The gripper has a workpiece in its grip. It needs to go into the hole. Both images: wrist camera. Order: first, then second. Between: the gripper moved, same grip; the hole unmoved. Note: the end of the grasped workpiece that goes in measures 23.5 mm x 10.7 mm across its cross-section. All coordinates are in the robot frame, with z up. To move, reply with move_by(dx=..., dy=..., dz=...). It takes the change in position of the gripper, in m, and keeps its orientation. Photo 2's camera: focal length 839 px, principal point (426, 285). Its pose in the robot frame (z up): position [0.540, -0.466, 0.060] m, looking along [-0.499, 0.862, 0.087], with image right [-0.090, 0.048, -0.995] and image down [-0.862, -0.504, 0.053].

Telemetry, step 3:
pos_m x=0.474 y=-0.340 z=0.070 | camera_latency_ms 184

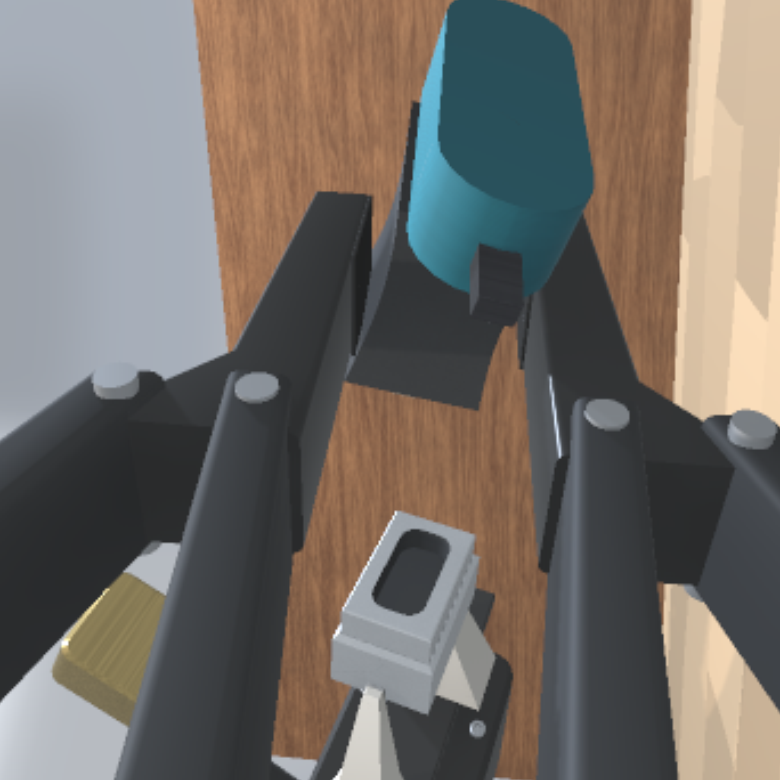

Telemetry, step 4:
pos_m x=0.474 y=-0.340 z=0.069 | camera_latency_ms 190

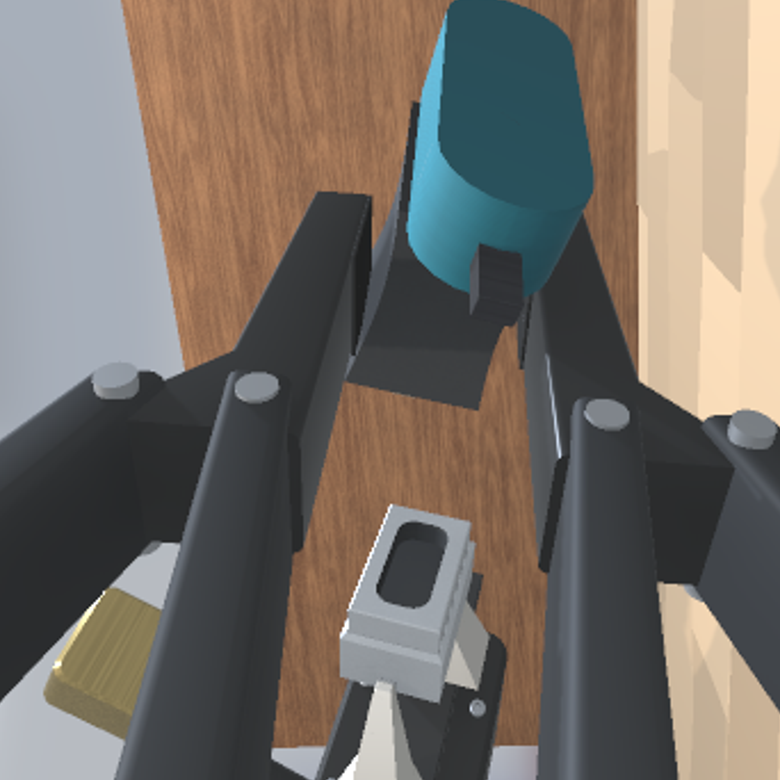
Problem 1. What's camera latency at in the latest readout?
190 ms
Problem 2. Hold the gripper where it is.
move_by(dx=0.000, dy=0.000, dz=0.000)
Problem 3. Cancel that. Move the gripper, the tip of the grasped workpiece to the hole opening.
move_by(dx=-0.070, dy=0.015, dz=0.007)
